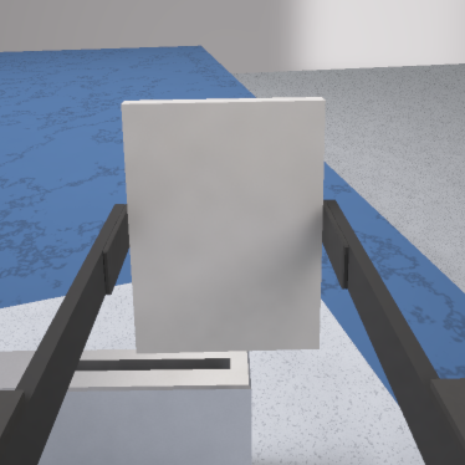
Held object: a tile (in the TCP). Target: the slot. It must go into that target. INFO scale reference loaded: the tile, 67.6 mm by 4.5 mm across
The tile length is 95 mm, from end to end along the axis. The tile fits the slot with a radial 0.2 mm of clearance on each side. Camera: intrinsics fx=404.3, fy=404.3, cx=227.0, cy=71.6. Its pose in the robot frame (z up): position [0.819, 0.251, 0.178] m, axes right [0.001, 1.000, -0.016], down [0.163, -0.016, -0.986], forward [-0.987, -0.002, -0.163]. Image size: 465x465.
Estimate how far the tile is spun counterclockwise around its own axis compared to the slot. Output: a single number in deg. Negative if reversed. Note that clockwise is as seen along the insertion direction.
1

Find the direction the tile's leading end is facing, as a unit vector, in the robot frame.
[0.00, 0.00, -1.00]

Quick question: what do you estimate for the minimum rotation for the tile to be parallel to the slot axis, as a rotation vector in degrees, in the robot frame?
[0, 0, 0]

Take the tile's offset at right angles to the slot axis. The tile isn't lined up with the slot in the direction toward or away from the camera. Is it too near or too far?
Too near

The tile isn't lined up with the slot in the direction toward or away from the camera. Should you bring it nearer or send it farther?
Farther

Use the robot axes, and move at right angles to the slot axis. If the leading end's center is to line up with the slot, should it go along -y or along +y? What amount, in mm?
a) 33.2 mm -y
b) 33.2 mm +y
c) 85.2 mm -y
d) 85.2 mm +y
a

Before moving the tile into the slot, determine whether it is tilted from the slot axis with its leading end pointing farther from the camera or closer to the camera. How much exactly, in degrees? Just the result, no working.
0°

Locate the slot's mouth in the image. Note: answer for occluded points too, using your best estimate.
(142, 364)

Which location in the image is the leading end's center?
(227, 346)

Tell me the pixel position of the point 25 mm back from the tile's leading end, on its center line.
(226, 286)

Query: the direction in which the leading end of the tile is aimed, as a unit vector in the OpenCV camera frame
[0.02, 0.99, 0.16]

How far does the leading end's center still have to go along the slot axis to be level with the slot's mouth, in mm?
10.7 mm

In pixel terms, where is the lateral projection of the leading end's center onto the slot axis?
(141, 340)

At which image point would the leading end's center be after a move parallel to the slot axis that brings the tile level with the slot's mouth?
(228, 371)
